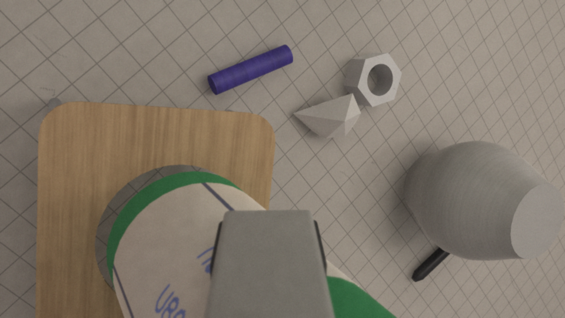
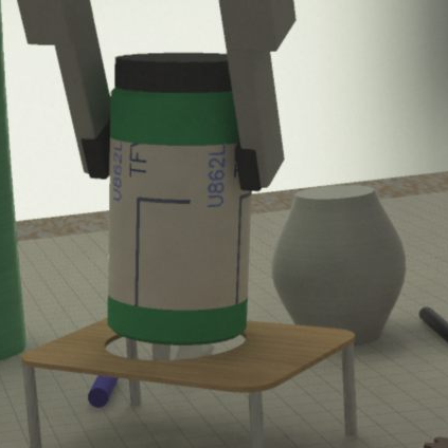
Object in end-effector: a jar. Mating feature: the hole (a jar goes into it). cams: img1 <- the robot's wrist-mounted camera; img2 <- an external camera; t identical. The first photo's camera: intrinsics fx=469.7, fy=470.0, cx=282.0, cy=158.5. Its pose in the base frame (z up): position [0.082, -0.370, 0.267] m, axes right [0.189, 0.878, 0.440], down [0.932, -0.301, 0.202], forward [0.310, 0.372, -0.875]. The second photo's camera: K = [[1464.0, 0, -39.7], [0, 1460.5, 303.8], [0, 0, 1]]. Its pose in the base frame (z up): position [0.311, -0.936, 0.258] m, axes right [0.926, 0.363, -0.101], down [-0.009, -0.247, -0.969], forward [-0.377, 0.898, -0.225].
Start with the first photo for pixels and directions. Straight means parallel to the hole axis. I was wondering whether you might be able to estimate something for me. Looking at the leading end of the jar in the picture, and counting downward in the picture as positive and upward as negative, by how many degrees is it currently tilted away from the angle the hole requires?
-5°
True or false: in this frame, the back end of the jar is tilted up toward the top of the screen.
False
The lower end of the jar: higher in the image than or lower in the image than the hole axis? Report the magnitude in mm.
Higher, 0.1 mm
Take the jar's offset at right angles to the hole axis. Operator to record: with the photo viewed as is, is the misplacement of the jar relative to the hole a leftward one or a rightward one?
Rightward
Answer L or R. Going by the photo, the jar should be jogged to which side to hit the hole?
L
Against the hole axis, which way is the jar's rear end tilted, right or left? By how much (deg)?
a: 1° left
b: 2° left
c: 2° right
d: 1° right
c
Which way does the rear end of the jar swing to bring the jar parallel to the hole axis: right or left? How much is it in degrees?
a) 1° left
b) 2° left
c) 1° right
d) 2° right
b
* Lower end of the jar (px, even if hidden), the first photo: (185, 241)
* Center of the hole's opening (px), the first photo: (176, 238)
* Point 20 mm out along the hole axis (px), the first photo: (189, 258)
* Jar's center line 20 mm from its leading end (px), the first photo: (202, 265)
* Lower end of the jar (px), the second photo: (176, 328)
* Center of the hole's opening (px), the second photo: (174, 340)
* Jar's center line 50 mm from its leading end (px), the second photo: (179, 212)
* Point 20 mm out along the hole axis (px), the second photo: (171, 294)
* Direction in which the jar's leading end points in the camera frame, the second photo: [0.01, 0.97, 0.24]
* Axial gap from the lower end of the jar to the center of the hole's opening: 4.6 mm
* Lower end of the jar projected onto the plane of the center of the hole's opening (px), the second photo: (177, 339)
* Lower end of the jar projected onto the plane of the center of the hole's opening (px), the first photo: (182, 237)
